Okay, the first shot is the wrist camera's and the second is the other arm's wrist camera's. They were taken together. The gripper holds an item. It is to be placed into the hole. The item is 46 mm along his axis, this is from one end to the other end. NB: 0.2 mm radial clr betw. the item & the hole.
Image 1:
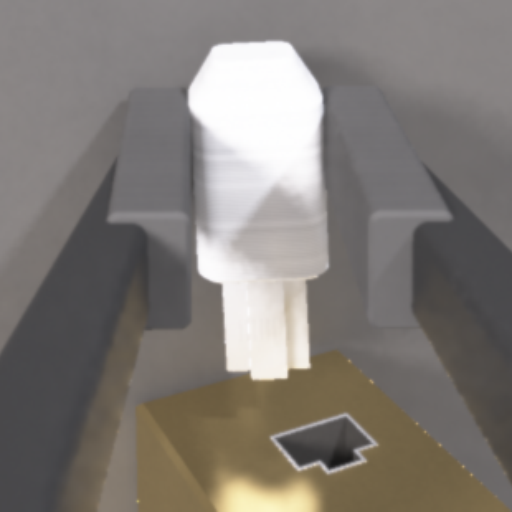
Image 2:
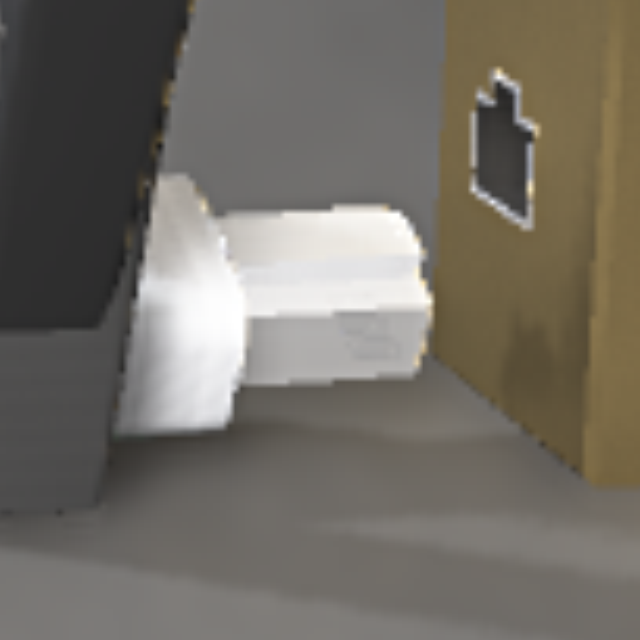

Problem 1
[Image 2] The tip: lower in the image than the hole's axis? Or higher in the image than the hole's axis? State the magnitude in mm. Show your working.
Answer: Tip at (401, 290), hole at (503, 159)
Gap along the axis ≈ 8.9 mm
Pushed straight in, it lands at (516, 284)
Its miss has a component of 125.9 px down in the image
Scale that way ≈ 13.44 px/mm
Offset = 125.9 / 13.44 = 9.4 mm
Final answer: lower, 9.4 mm
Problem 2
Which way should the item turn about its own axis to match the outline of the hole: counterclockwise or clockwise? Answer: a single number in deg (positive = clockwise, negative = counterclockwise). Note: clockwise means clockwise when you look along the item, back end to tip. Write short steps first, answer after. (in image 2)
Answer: Across its tip, its midline runs from (390, 336) to (412, 243)
Matched to the hole, that would run from (399, 347) to (403, 232)
So it's rolled about 25° clockwise
Final answer: -25
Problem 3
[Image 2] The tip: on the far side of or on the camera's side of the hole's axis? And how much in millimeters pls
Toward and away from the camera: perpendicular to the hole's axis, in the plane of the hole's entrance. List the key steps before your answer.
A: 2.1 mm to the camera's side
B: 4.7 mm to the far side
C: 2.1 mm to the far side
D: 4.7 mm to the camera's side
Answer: Image 2: tip at (401, 290), hole at (503, 159)
Image 1: tip at (266, 357), hole at (323, 441)
Let g be the gap along the axis, d the offset away from image 2's camera, and s the offset downward in image 2
s ≈ 9.4 mm
In image 2 it looks 7.7 mm out along the axis: 0.94 g + 0.34 d = 7.7
In image 1 it looks -8.2 mm across the axis (right is positive): 0.69 d - 0.72 s = -8.2
Solving: g = 8.9 mm, d = -2.1 mm
Final answer: A
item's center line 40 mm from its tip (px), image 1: (254, 91)
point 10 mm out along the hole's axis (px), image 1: (323, 374)
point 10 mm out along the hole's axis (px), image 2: (374, 164)
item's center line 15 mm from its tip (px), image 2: (207, 302)
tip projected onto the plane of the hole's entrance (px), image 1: (267, 414)
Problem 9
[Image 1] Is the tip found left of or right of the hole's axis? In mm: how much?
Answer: left, 8.0 mm
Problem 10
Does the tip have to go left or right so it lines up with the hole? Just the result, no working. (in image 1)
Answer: right
